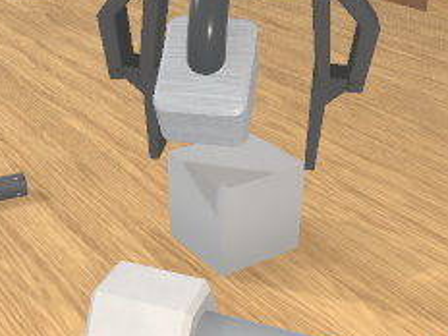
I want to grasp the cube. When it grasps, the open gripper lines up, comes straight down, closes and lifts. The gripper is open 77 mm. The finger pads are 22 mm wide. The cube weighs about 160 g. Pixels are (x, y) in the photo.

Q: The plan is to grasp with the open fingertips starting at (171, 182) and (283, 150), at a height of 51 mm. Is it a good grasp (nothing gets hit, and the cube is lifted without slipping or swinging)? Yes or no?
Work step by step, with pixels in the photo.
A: Way in: clear.
The fingers overlap it by 5 mm from their tips.
Width at the pads: 55 mm
Once gripped, the pads press on it head-on.
Weight: about 160 g
Center of mass: (234, 200), 1 mm horizontally from the middle of where it's gripped
The pads can hold that.
Answer: Yes
